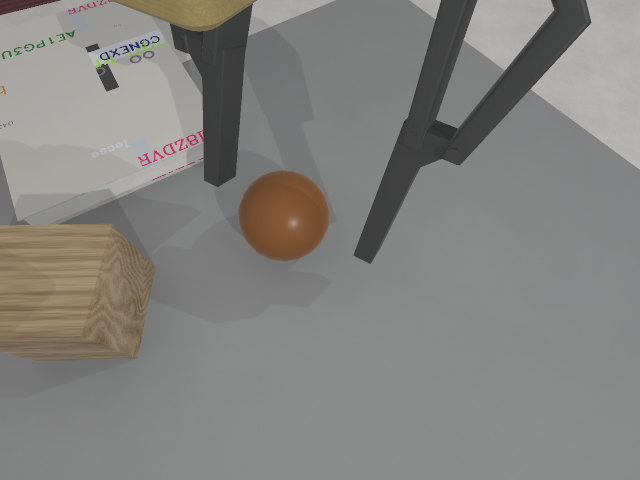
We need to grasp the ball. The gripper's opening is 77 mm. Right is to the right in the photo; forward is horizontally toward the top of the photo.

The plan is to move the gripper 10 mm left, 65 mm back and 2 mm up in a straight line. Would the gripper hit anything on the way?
No
